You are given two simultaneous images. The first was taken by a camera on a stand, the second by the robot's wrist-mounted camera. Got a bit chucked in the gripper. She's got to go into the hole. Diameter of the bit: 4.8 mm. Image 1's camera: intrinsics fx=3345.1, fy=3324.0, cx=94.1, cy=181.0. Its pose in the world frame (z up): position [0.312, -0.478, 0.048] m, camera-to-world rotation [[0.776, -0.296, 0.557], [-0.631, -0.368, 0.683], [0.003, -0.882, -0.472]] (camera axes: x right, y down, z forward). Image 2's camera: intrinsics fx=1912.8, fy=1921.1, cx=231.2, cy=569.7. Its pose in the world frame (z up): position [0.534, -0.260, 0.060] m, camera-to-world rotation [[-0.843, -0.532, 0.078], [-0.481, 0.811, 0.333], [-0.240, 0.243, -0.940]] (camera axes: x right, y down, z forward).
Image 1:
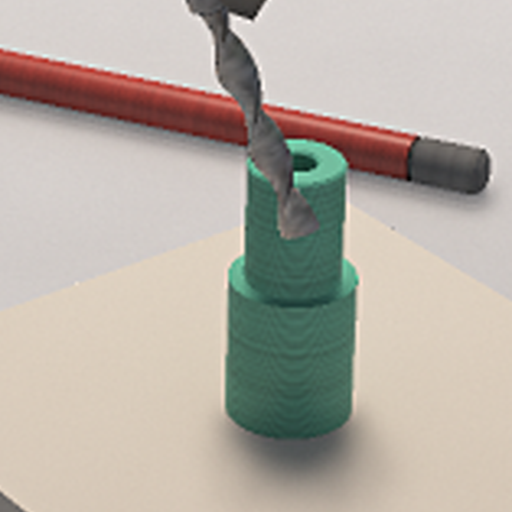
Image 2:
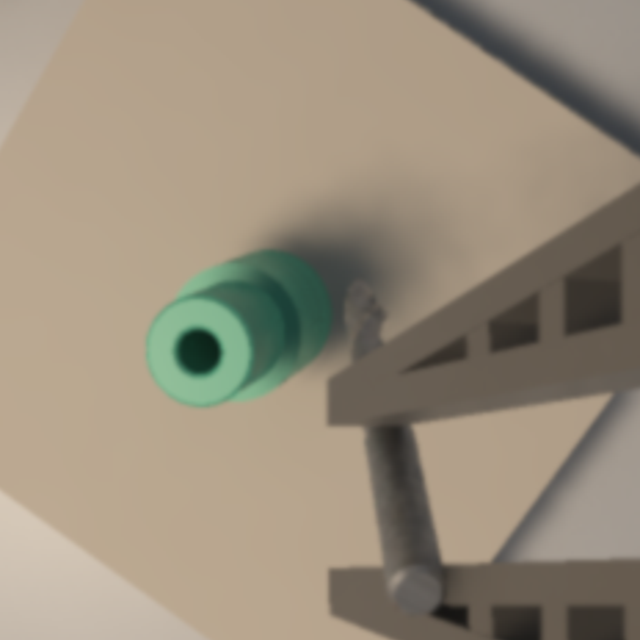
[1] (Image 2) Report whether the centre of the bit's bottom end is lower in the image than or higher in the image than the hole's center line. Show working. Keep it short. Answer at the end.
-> Leading end at (363, 298), hole at (198, 352)
Gap along the axis ≈ 1.0 mm
Pushed straight in, it lands at (365, 297)
Its miss has a component of 60.1 px toward the top of the picture
Scale that way ≈ 9.04 px/mm
Offset = 60.1 / 9.04 = 6.6 mm
Answer: Higher

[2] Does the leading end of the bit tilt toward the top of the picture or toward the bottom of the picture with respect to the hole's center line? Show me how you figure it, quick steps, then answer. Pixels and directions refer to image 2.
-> Leading end at (363, 298)
50 mm back along its center line: (404, 518)
If it were straight, that would be at (260, 363)
The difference has a component of 155.8 px toward the bottom of the picture
At about 11.58 px/mm, that's 155.8 / 11.58 = 13.5 mm
Its back end leans asin(13.5 / 50) = 16° that way, so its leading end points toward the top of the picture
Answer: Up

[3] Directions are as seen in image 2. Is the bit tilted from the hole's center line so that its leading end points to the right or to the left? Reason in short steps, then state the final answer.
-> Leading end at (363, 298)
50 mm back along its center line: (404, 518)
If it were straight, that would be at (260, 363)
The difference has a component of 138.9 px to the right
At about 11.52 px/mm, that's 138.9 / 11.52 = 12.1 mm
Its back end leans asin(12.1 / 50) = 14° that way, so its leading end points to the left
Answer: Left
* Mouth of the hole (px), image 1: (297, 161)
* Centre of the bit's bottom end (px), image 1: (300, 231)
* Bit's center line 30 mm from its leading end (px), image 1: (222, 36)
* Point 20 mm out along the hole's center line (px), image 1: (302, 17)
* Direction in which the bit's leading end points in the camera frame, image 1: [0.34, 0.76, 0.55]
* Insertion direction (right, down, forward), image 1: [0.00, 0.88, 0.47]
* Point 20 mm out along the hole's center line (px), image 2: (148, 378)
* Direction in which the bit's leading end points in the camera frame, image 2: [-0.01, -0.50, 0.87]
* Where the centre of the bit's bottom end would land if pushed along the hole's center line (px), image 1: (300, 238)

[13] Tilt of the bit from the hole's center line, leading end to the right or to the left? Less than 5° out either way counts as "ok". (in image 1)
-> Right
